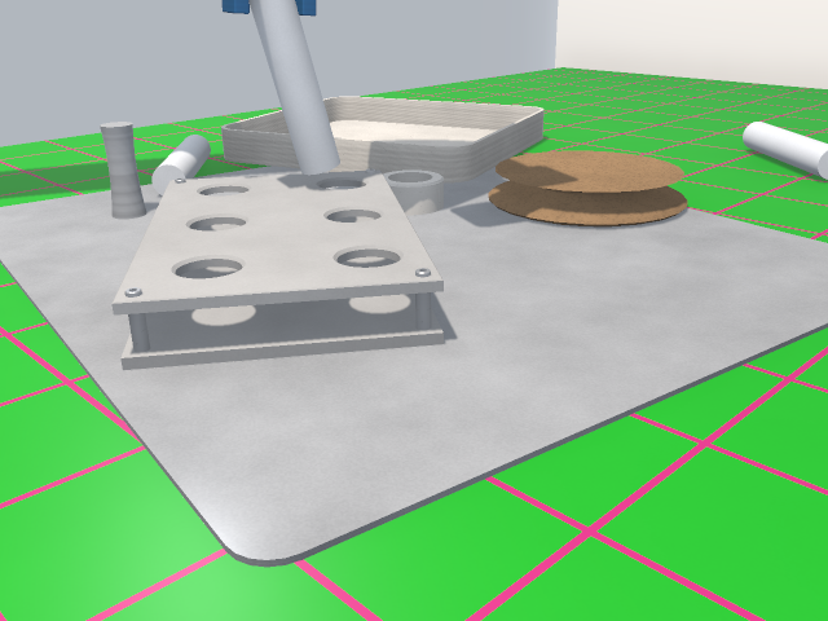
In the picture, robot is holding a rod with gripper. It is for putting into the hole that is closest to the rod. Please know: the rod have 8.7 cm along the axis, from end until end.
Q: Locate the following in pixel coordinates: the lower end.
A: (320, 166)
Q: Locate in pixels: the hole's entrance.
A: (342, 183)
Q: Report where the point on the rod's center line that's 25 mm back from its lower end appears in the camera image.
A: (304, 112)
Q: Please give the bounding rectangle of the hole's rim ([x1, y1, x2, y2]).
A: [318, 177, 366, 188]
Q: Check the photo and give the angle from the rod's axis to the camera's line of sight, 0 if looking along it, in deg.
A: 72
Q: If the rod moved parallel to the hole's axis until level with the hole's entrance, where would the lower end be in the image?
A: (322, 187)
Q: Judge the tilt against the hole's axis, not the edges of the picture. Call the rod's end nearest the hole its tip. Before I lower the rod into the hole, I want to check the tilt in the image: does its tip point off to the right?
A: Yes
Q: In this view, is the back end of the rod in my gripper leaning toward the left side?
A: Yes
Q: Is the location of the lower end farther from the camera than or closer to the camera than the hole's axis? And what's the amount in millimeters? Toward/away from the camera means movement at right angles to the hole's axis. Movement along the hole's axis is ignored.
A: Hard to tell from this view: somewhere between 11.0 mm closer and 0.0 mm. A closer look or another angle would help.
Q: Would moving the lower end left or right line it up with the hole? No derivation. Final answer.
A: Right
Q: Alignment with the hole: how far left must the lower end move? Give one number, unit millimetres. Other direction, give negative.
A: -9.3
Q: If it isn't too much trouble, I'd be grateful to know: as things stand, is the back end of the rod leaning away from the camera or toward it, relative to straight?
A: Toward
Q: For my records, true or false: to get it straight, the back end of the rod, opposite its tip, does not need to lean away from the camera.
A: False
